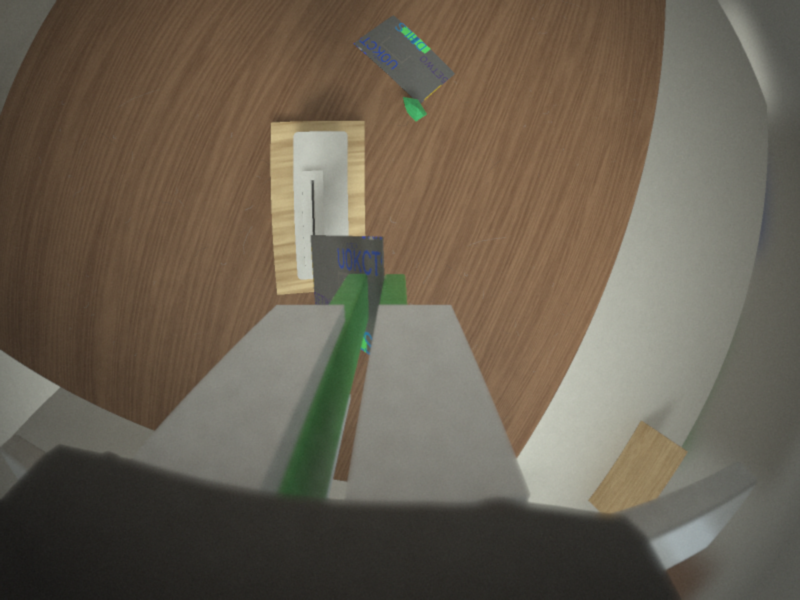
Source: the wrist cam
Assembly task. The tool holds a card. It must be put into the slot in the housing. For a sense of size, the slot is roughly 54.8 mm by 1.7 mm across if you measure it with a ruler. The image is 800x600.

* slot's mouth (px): (313, 219)
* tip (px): (313, 278)
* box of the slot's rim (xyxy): [311, 180, 316, 257]
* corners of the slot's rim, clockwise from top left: (311, 180), (313, 180), (316, 257), (313, 257)
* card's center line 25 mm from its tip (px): (328, 283)

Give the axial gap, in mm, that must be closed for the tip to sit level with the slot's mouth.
Unclear from nearly end-on: about 17 to 41 mm. A look from the side would help.
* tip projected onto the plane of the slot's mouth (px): (312, 270)
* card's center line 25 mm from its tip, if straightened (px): (315, 286)

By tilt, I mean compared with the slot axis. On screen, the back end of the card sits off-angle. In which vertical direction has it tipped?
Up

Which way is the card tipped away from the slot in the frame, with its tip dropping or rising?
dropping

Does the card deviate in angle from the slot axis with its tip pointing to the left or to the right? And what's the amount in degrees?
18 degrees left

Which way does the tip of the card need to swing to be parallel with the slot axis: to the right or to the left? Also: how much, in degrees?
18 degrees right

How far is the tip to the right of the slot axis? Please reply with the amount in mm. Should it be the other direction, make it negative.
-2

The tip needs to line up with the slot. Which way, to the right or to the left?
right

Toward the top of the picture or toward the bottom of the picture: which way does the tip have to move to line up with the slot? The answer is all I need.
up

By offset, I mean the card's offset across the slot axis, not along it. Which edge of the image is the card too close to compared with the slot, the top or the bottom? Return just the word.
bottom
